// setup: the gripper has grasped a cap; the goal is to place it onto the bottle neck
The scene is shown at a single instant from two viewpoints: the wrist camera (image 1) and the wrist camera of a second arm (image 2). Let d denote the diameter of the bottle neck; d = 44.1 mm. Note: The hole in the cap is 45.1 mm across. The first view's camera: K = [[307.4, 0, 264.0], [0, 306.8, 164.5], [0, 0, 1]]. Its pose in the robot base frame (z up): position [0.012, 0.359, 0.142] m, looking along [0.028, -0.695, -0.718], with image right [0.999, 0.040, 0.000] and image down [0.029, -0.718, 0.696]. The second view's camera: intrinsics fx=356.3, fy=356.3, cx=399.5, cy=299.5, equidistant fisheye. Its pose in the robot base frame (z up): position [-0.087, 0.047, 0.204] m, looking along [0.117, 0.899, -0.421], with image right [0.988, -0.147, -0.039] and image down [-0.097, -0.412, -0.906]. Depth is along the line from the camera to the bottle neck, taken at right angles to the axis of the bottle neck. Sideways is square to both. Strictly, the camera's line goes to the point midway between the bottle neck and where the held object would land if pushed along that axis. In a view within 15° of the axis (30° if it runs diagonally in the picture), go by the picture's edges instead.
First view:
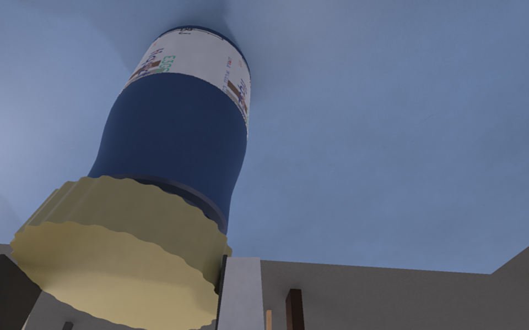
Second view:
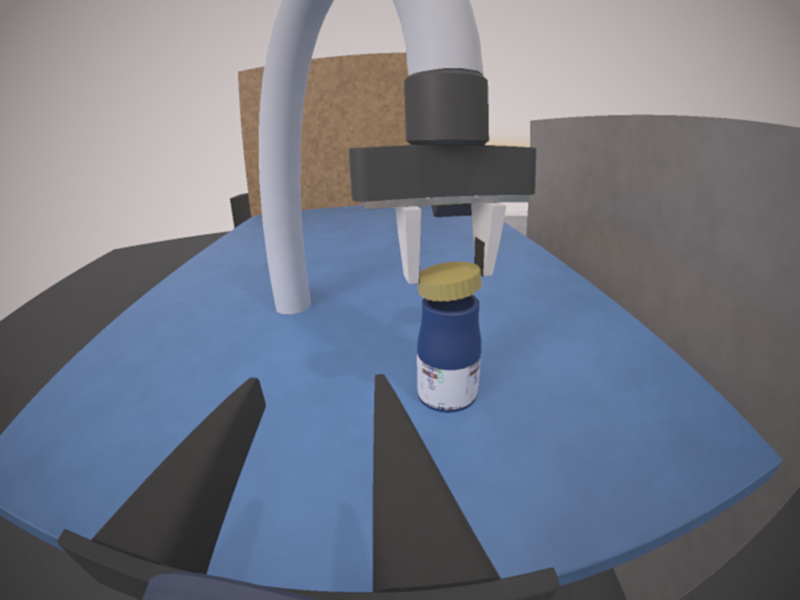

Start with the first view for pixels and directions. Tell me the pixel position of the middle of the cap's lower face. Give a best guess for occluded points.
[142, 243]
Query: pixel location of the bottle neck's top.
[152, 227]
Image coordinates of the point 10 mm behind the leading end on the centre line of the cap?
[124, 278]
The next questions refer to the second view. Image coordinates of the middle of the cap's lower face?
[450, 287]
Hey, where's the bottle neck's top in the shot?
[450, 300]
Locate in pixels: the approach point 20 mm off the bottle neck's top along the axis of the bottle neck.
[451, 276]
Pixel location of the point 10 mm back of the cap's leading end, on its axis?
[448, 275]
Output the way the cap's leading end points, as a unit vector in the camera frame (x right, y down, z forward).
[0.18, 0.90, 0.39]
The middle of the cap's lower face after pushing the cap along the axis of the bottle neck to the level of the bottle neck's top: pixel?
[449, 297]
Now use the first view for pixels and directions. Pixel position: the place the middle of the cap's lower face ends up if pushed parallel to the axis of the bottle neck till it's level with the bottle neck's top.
[151, 216]
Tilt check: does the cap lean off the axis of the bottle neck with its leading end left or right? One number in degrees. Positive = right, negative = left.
8
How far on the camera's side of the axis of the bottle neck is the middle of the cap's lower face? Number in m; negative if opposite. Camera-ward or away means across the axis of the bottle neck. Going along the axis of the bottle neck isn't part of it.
0.005
